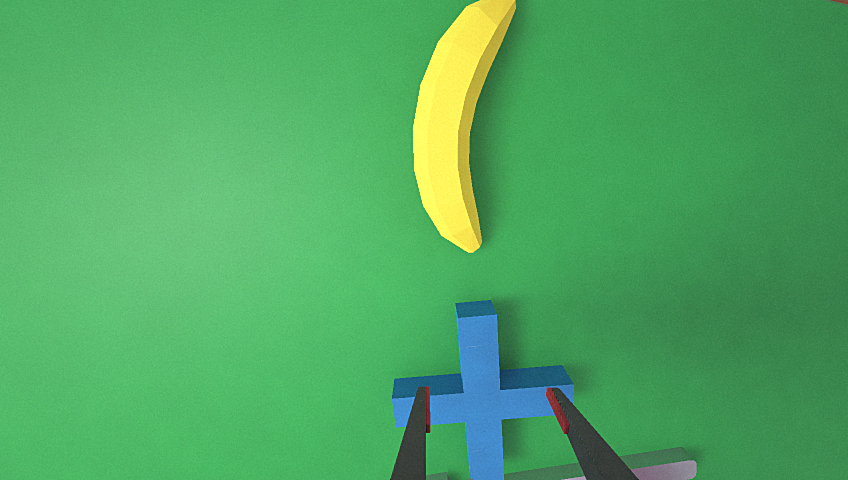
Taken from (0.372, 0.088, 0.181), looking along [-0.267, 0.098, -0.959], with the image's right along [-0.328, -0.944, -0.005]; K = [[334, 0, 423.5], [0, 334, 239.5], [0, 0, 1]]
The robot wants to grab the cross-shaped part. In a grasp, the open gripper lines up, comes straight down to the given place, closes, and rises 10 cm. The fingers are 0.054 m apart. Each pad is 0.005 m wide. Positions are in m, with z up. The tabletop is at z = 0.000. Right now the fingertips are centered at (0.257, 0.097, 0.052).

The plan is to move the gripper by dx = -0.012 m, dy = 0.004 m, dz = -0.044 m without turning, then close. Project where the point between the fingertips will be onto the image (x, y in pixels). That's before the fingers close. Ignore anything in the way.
(473, 355)

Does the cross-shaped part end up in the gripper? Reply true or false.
true

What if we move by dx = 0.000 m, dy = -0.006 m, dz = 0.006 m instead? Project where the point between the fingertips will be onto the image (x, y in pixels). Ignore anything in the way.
(502, 397)

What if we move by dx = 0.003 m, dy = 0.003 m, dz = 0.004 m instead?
(481, 393)

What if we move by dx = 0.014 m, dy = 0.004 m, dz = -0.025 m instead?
(465, 337)
